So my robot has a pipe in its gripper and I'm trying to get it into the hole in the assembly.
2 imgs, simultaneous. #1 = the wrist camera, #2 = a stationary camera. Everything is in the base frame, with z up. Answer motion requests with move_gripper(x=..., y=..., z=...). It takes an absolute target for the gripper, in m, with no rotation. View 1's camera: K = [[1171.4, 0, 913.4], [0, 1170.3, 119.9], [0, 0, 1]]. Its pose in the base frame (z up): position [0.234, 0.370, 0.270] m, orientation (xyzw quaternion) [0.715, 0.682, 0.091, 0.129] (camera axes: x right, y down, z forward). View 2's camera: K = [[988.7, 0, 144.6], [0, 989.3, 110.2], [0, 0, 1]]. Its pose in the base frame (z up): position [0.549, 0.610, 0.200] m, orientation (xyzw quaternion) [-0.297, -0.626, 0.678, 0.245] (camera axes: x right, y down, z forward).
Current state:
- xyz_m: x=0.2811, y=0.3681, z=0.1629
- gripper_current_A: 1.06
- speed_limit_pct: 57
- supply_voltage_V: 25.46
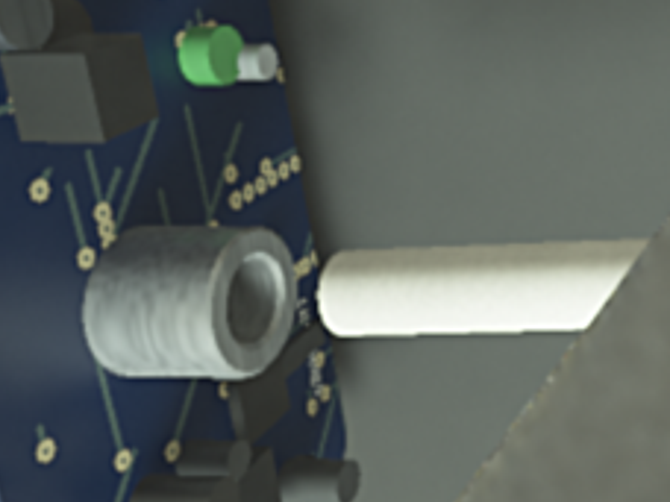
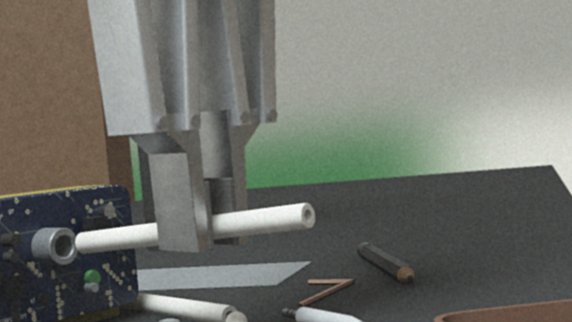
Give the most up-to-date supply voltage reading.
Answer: 25.46 V
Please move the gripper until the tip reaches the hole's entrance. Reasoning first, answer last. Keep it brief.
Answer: Now at x=0.2811, y=0.3681, z=0.1629
Move by x=0.0013, y=-0.0105, z=-0.0012
x: 0.2811 + 0.0013 = 0.2824
y: 0.3681 - 0.0105 = 0.3576
z: 0.1629 - 0.0012 = 0.1617
So: move_gripper(x=0.2824, y=0.3576, z=0.1617)
